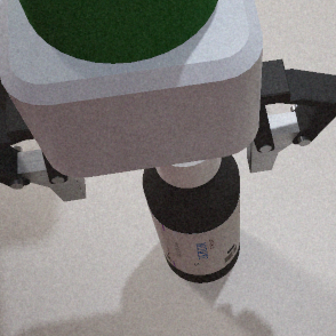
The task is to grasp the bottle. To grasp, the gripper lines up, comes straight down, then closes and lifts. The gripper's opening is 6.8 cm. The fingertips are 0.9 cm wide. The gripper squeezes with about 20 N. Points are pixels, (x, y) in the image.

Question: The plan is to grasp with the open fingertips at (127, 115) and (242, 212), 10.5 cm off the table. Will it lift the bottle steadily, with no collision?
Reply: Yes
